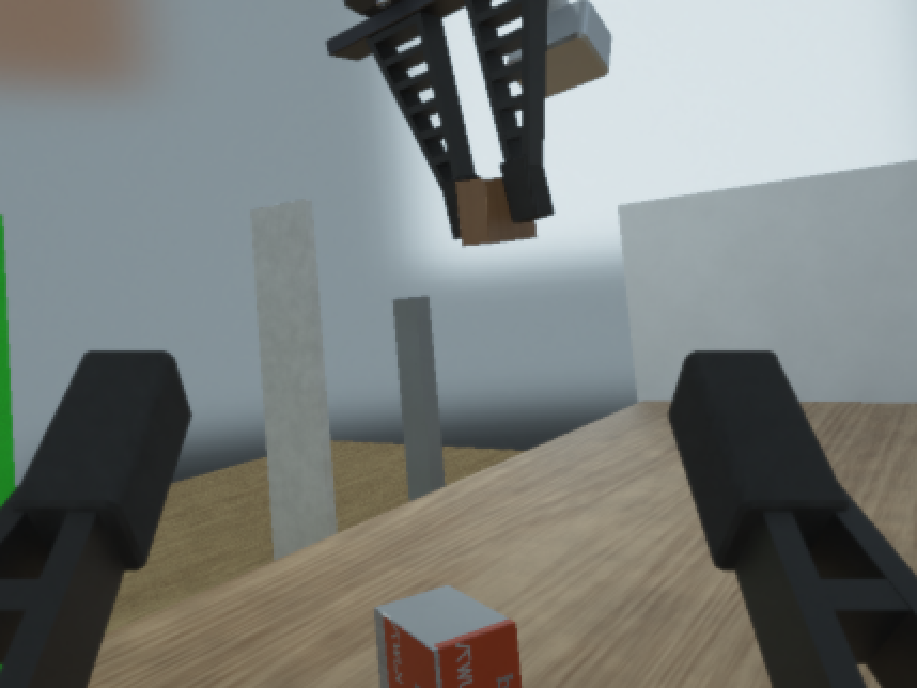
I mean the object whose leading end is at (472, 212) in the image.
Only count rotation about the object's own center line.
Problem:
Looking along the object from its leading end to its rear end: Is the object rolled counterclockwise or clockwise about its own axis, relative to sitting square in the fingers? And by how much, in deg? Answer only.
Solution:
Clockwise, 9°
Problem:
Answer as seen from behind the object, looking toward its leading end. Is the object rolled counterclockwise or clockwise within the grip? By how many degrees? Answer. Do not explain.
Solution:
Counterclockwise, 9°
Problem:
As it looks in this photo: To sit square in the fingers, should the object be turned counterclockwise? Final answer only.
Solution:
Yes
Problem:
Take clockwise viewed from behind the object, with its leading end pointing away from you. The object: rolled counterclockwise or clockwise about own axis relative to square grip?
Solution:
Counterclockwise
